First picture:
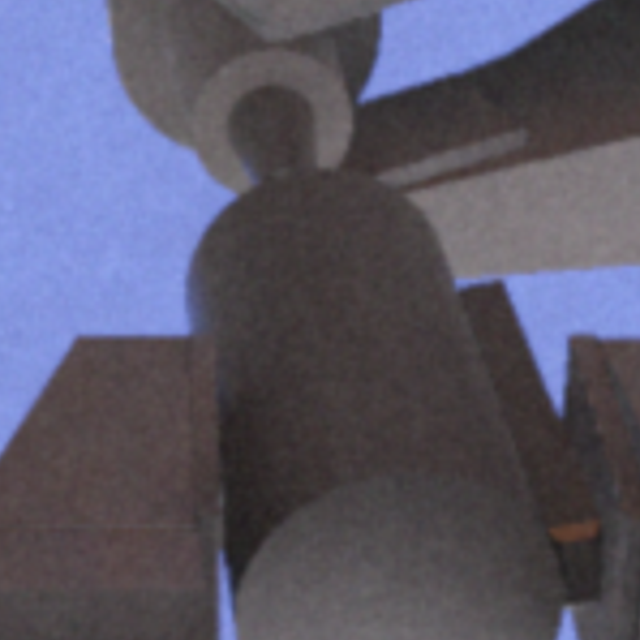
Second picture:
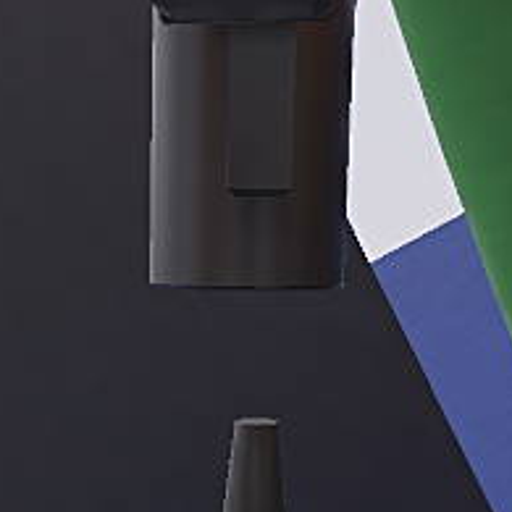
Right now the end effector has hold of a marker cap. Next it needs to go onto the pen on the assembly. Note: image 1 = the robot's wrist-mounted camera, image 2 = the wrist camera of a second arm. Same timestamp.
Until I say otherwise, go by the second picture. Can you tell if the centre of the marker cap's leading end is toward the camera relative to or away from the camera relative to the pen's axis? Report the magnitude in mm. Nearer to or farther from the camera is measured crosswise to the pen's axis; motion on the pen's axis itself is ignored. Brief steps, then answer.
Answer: The second picture: leading end at (246, 286), pen at (257, 421)
The first picture: leading end at (315, 287), pen at (289, 193)
Let g be the gap along the axis, d the offset away from the second picture's camera, and s the offset to the right in the second picture
s ≈ -1.1 mm
In the second picture it looks 10.7 mm out along the axis: 0.99 g + 0.13 d = 10.7
In the first picture it looks 0.1 mm across the axis (right is positive): -0.98 d + 0.18 s = 0.1
Solving: g = 10.8 mm, d = -0.3 mm
=> Toward, 0.3 mm
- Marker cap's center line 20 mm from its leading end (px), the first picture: (360, 460)
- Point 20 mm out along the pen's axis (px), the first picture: (330, 344)
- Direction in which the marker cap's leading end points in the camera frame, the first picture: [-0.07, -0.48, 0.88]
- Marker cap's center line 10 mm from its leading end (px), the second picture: (249, 156)
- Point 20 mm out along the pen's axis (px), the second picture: (262, 168)
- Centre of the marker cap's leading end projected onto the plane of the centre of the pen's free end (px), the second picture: (243, 421)
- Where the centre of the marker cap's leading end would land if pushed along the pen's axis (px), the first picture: (294, 209)
